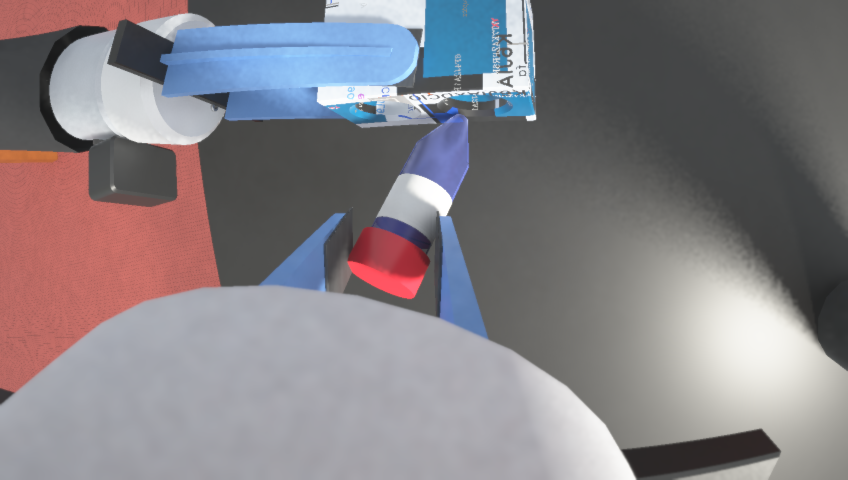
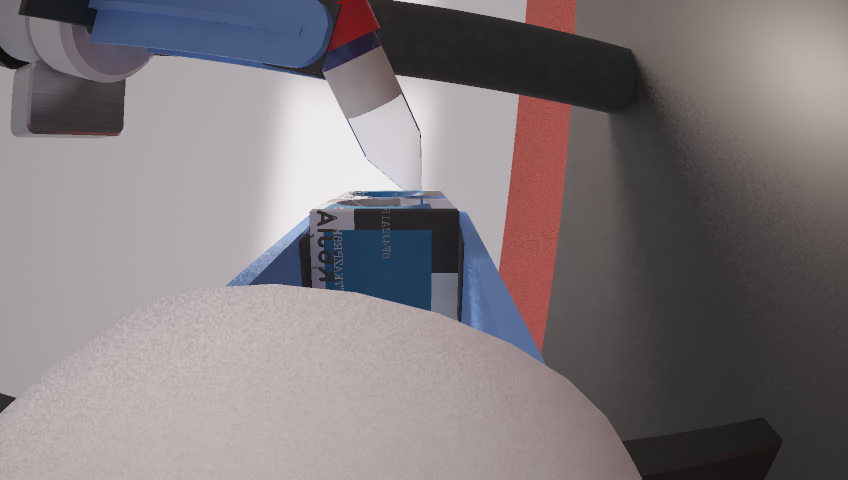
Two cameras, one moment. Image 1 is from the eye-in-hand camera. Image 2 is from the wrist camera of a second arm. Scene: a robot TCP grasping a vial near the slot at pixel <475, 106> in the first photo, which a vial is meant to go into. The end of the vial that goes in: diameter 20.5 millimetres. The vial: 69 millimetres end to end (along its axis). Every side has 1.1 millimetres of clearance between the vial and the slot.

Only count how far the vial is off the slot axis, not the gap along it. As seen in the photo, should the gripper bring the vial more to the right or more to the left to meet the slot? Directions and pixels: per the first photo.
It should bring it more to the right.
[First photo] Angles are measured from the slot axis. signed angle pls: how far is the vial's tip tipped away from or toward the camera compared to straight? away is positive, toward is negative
+21°
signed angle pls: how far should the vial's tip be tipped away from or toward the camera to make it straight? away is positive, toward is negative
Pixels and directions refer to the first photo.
-21°
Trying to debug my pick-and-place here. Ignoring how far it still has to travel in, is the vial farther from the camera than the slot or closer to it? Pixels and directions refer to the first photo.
Farther
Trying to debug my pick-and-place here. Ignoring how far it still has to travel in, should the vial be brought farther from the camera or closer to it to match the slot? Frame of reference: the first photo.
Closer
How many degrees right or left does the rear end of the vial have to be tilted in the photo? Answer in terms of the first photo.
21° right.
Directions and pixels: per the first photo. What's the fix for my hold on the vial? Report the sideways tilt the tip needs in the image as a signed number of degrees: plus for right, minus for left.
-21°
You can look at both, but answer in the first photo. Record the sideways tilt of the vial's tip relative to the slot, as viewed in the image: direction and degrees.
Right, 21°
